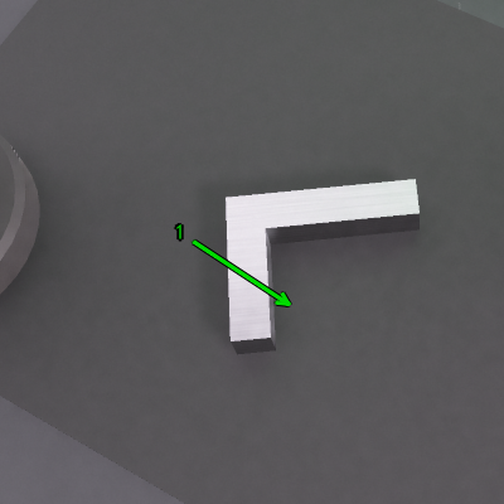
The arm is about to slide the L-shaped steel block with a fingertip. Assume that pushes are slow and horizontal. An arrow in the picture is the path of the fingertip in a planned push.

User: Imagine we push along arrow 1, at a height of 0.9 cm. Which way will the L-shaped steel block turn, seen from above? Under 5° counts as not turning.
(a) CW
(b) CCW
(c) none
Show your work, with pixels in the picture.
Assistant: The push goes from (194, 242) to (288, 303).
In the picture, it goes mostly right.
The center of mass is at (297, 241).
The push's line passes below the center of mass.
Pushing right, below the center of mass, turns it counterclockwise.
Answer: b
